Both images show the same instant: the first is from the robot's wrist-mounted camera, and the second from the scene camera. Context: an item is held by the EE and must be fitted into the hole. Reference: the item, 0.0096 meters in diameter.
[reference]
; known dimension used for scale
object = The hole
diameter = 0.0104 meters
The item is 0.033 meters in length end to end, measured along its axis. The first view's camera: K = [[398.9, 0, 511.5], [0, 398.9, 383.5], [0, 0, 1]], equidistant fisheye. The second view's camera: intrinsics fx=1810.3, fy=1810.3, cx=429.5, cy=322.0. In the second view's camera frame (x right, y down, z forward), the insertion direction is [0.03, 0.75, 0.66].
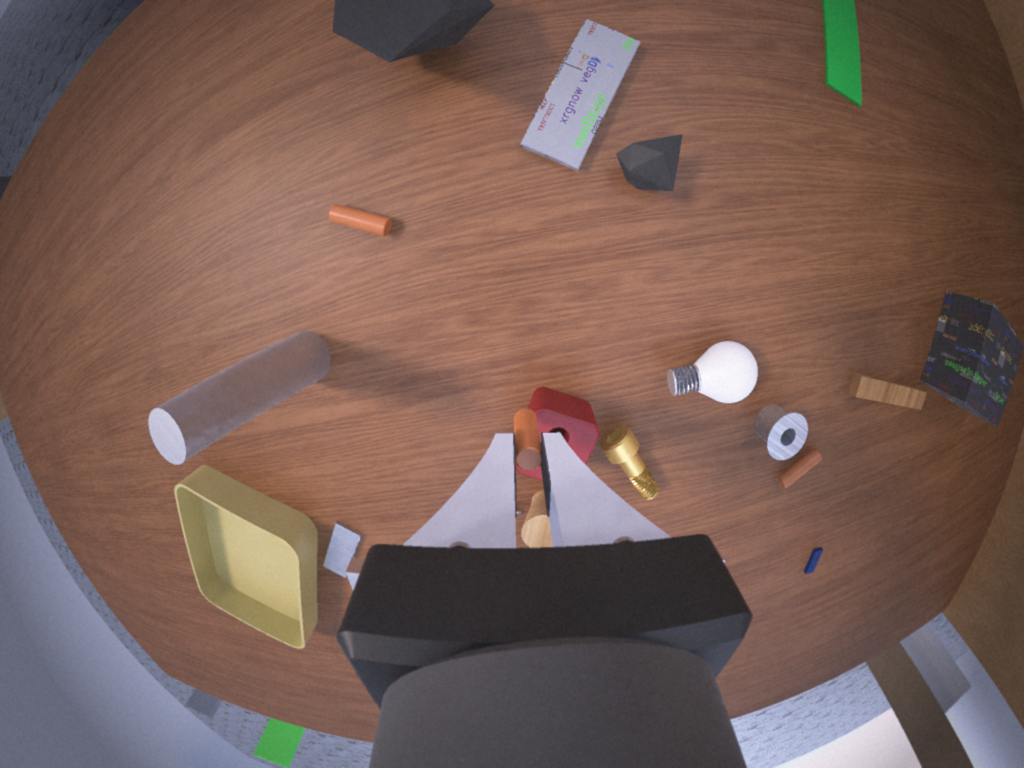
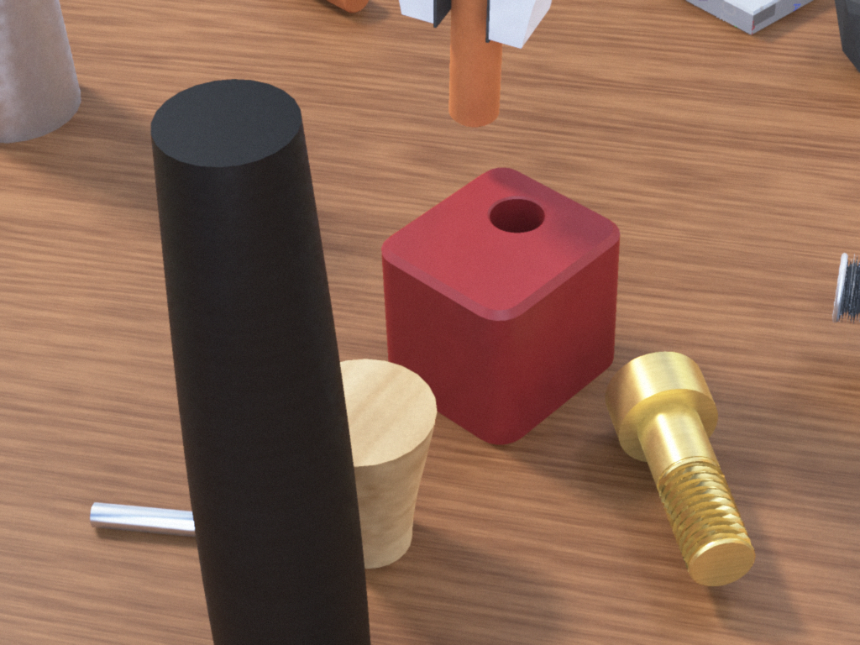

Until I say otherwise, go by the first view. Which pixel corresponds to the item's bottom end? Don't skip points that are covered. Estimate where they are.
[525, 418]
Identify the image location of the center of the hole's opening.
[558, 438]
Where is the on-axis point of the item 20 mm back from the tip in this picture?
[527, 441]
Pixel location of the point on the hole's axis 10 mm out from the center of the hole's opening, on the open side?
[559, 448]
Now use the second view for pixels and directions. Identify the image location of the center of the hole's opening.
[517, 214]
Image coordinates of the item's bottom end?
[473, 112]
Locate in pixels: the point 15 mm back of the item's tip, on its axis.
[476, 49]
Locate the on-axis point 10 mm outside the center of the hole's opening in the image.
[517, 171]
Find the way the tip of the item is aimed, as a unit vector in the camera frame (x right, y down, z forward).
[-0.01, 0.70, 0.72]
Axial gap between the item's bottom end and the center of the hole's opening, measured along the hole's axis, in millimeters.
10.0 mm
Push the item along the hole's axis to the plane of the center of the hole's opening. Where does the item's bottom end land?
[474, 154]
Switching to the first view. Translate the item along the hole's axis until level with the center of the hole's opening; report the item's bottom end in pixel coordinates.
[525, 409]
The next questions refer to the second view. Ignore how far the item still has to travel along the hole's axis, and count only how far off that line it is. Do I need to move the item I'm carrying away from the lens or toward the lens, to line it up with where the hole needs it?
I need to move it toward the lens.
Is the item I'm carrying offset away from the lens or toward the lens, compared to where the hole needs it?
It's offset away from the lens.
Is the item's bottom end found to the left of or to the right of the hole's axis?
left
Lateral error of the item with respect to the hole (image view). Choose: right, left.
Left
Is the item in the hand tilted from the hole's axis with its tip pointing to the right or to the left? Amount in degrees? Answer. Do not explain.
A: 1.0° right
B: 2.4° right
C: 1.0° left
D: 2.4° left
D
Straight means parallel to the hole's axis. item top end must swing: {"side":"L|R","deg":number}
{"side":"L","deg":2.4}
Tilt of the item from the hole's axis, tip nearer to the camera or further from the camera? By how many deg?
4.1° further
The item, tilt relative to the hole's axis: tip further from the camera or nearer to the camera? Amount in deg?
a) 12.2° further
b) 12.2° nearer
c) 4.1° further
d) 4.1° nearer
c
